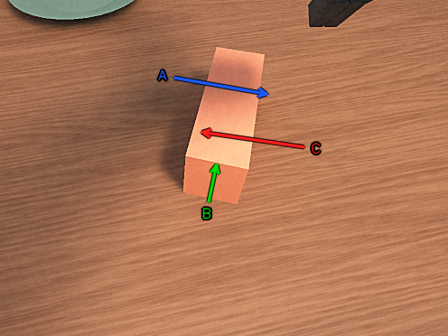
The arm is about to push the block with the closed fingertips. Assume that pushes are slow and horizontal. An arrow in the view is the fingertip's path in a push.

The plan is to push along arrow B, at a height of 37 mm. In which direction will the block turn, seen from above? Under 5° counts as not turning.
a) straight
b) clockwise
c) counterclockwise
a
